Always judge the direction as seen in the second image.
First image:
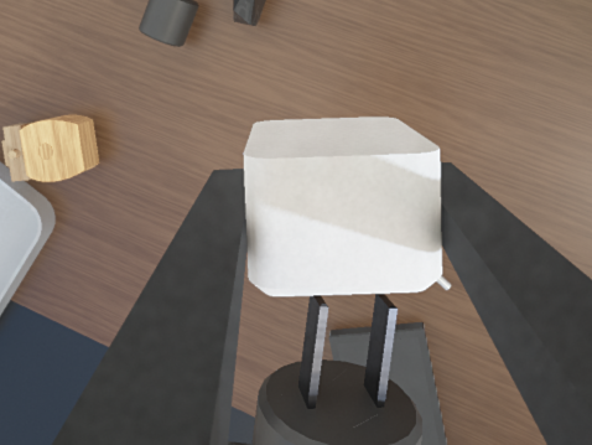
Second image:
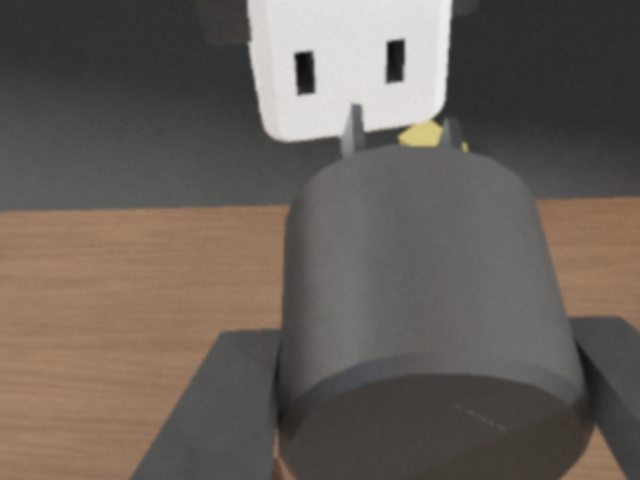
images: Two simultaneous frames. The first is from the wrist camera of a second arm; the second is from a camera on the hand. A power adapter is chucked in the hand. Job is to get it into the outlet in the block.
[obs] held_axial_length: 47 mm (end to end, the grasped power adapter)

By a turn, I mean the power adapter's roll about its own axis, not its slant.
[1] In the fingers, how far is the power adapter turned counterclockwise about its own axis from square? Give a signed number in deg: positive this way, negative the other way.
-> -13

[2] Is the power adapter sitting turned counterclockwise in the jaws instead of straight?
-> no
